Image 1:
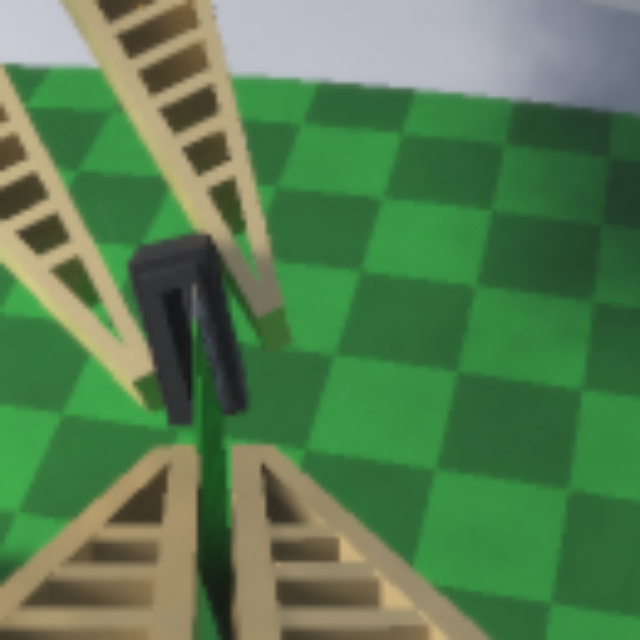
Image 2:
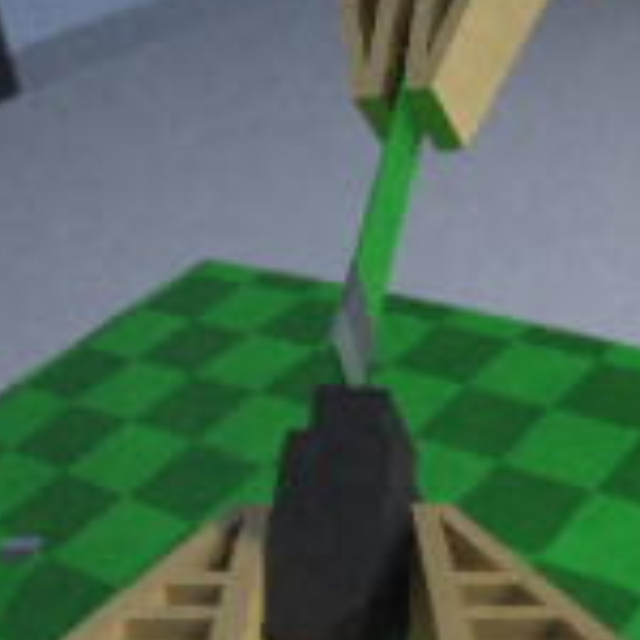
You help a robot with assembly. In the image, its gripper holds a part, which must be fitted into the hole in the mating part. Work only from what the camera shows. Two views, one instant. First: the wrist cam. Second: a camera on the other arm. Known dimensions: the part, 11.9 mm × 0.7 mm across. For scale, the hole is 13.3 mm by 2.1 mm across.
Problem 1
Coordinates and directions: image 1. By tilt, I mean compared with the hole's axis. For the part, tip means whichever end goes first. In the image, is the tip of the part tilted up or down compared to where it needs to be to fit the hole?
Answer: up
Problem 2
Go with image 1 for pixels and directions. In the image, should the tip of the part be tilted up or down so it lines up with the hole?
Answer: down
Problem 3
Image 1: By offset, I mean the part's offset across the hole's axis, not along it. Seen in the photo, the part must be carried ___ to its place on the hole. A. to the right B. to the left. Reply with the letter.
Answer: B
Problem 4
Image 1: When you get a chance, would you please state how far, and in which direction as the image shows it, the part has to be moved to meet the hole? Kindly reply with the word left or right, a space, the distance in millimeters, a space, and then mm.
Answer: left 2.5 mm
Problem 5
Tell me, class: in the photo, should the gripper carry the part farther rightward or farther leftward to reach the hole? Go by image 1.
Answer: It should carry it farther leftward.
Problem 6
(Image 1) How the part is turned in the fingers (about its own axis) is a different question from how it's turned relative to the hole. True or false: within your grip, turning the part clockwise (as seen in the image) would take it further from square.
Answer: False
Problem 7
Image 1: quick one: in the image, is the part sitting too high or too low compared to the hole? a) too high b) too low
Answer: a
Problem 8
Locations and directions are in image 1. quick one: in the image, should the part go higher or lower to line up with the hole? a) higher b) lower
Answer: b
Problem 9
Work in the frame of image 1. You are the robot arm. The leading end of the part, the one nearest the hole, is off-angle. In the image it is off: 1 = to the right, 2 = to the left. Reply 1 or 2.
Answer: 2
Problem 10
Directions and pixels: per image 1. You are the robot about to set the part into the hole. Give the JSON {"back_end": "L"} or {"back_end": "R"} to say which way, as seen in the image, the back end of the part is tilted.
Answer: {"back_end": "R"}
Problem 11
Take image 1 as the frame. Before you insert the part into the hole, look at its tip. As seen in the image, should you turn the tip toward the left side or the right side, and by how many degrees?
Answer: The right side, 2 degrees
